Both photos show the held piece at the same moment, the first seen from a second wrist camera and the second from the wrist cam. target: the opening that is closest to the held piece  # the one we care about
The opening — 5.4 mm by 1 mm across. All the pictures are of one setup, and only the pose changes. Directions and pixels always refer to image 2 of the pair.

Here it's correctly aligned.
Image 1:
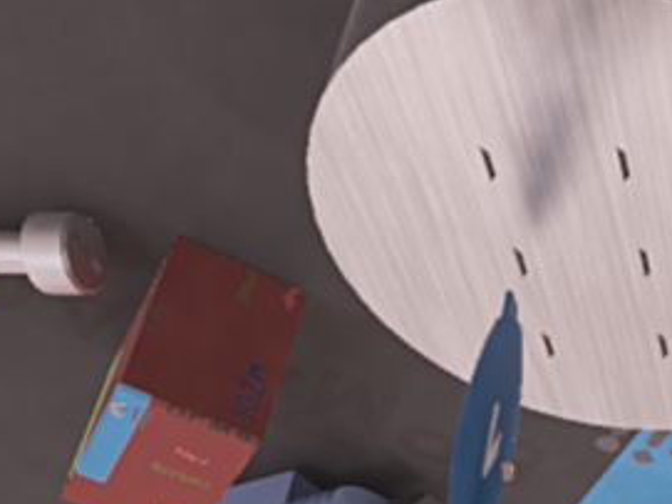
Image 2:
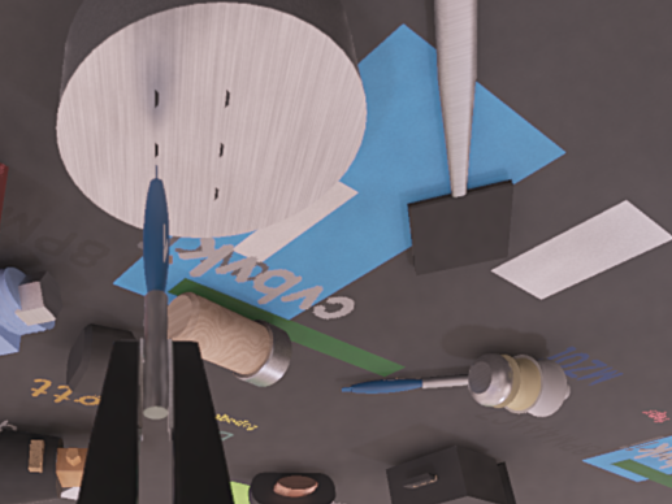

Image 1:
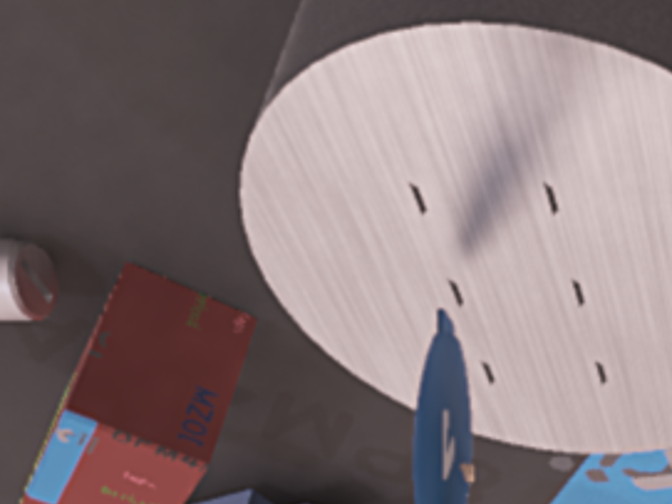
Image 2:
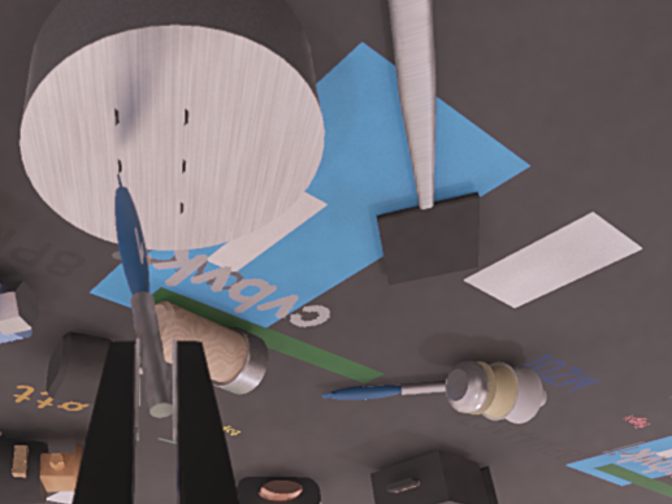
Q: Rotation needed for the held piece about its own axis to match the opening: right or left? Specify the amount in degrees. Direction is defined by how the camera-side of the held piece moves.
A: right, 9°

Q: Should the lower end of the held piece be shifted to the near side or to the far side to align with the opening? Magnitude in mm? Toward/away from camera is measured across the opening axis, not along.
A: far side, 1.3 mm

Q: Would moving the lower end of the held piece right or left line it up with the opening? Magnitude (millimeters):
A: 0.0 mm

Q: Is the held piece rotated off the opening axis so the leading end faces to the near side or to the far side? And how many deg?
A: far side, 4°

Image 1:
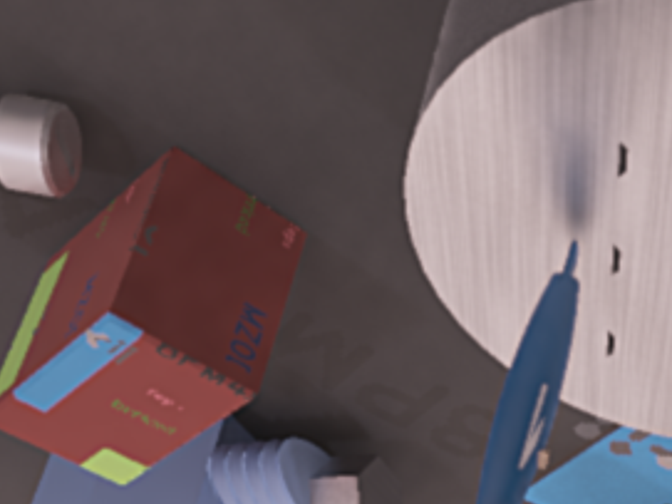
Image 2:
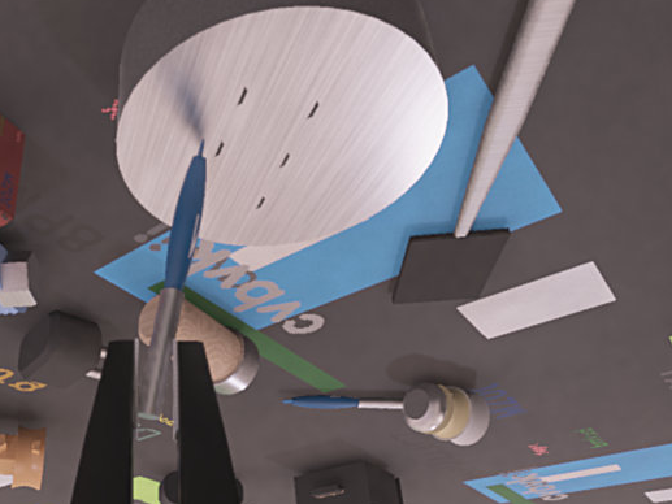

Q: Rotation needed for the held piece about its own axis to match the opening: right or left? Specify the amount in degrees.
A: right, 1°

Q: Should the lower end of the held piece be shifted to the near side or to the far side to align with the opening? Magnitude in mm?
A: far side, 3.1 mm

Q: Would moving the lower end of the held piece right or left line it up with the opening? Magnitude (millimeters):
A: right, 3.8 mm

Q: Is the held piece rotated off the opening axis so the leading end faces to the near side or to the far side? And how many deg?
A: near side, 10°

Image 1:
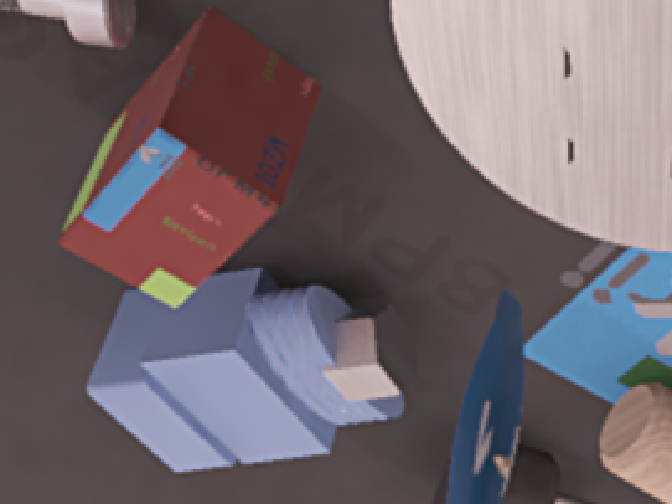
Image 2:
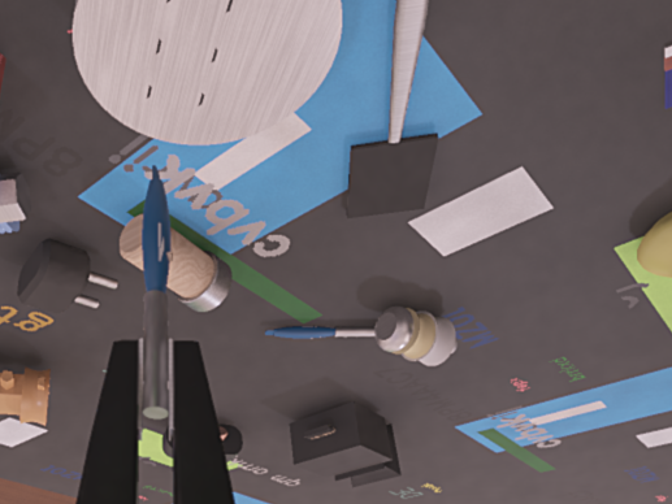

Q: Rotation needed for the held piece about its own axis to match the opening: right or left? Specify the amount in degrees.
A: right, 28°

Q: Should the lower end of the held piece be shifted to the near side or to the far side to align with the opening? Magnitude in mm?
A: far side, 1.1 mm

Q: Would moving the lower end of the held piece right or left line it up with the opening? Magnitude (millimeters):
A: right, 0.6 mm

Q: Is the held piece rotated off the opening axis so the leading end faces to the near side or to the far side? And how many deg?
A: 0°
